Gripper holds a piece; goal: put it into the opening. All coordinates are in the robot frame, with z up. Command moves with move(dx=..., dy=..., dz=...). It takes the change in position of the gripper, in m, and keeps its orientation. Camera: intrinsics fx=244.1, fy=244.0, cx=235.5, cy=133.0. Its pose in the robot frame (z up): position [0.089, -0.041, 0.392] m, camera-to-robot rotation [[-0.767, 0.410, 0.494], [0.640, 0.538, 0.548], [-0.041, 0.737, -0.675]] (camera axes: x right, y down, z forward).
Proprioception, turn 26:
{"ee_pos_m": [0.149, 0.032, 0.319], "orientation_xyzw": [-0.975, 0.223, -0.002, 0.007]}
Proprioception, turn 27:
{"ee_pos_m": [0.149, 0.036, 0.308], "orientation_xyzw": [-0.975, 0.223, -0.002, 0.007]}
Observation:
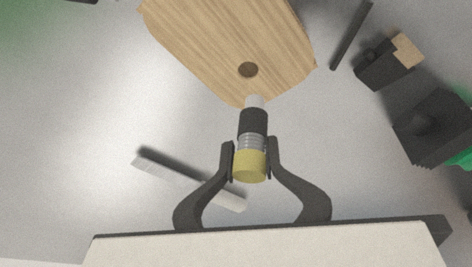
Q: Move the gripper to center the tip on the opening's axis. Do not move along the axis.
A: move(dx=-0.004, dy=-0.011, dz=0.000)
